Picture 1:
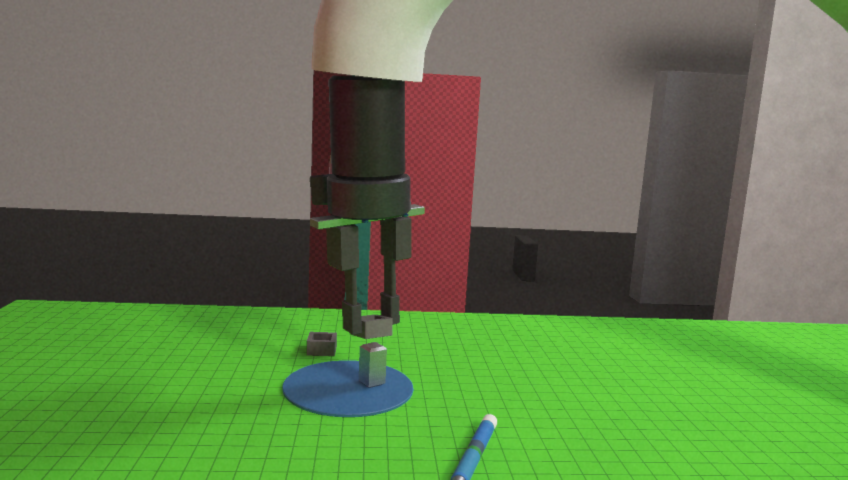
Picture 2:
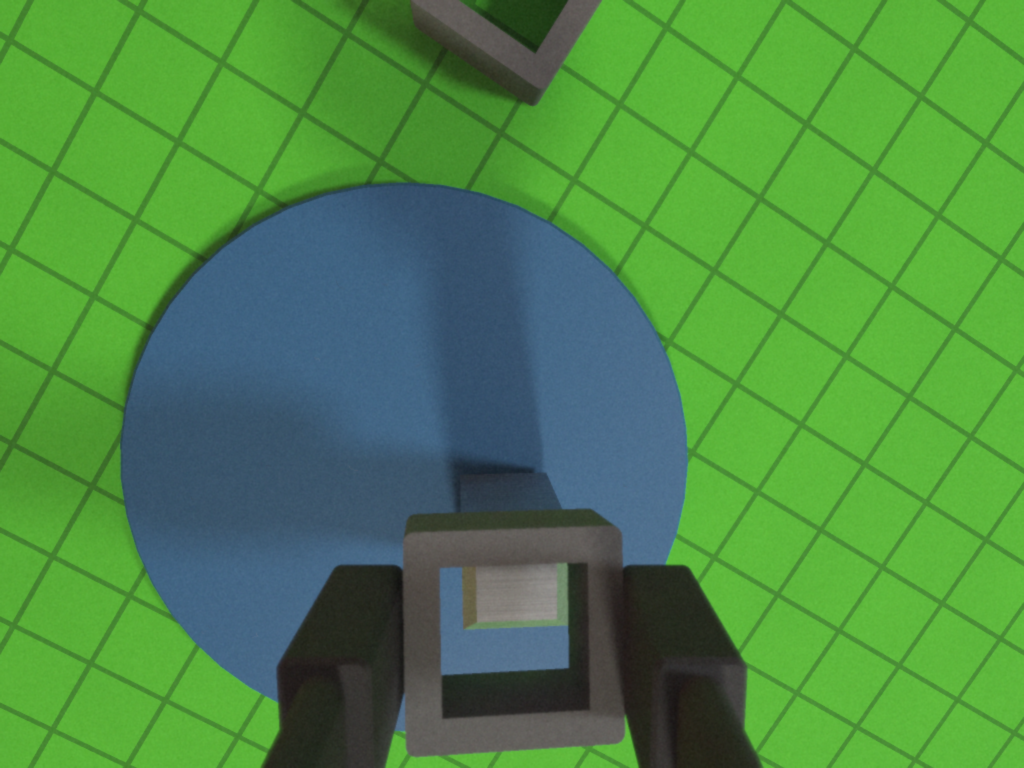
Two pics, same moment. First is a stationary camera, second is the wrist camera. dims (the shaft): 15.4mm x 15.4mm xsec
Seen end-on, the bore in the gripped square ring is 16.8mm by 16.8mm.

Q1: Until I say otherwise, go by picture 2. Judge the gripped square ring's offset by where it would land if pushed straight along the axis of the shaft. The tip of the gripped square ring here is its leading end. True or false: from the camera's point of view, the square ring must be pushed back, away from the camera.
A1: True
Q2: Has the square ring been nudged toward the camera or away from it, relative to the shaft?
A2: Toward it
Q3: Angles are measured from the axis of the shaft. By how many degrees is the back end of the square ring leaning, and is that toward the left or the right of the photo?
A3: 4°, toward the right.
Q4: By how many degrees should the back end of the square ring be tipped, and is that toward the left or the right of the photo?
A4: 4°, toward the left.
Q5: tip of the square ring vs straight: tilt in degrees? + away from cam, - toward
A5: +8°
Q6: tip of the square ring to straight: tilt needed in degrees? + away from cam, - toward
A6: -8°
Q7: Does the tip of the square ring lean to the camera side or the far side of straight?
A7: It leans to the far side, by 8°.
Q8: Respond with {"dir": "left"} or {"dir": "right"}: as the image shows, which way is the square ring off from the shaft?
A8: {"dir": "left"}
